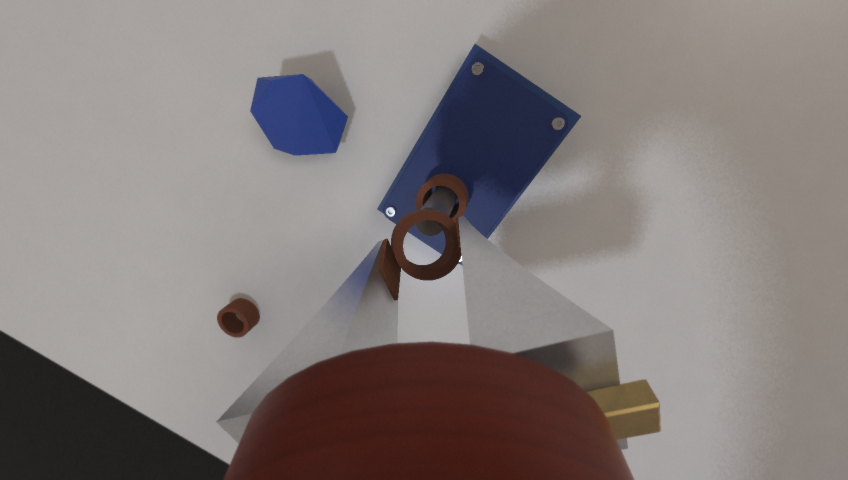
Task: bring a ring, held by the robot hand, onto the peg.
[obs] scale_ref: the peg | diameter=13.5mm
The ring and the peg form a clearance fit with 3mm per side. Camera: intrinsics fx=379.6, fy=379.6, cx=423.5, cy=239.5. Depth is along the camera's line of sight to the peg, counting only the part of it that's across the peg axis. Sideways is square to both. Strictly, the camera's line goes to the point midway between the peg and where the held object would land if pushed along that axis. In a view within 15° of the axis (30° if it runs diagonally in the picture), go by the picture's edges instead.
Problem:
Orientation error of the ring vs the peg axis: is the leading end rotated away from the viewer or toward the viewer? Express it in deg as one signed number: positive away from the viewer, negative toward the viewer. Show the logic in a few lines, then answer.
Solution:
Leading end at (422, 242)
10 mm back along its center line: (426, 244)
If it were straight, that would be at (417, 250)
The difference has a component of 9.0 px toward the viewer
At about 2.32 px/mm, that's 9.0 / 2.32 = 3.9 mm
Its back end leans asin(3.9 / 10) = 23° that way, so its leading end points away from the viewer
So: 23

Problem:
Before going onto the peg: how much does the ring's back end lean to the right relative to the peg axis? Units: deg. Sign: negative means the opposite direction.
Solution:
9

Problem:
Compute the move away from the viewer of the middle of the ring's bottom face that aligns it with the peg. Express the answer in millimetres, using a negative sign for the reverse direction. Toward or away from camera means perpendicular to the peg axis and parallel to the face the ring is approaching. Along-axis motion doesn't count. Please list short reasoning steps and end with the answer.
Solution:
Leading end at (422, 242), peg at (429, 221)
Gap along the axis ≈ 14.6 mm
Pushed straight on, it lands at (429, 230)
Its miss has a component of 8.2 px away from the viewer
Scale that way ≈ 2.07 px/mm
Offset = 8.2 / 2.07 = 4.0 mm
So: -4.0

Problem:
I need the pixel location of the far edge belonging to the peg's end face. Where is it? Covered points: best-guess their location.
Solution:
(422, 233)

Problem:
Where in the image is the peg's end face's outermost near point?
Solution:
(437, 209)

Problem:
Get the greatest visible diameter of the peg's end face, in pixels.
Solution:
30

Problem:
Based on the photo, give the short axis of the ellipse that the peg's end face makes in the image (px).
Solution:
28

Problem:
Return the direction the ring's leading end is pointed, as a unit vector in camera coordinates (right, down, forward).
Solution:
[-0.15, -0.08, 0.99]

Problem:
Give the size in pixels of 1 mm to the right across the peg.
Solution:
2.2
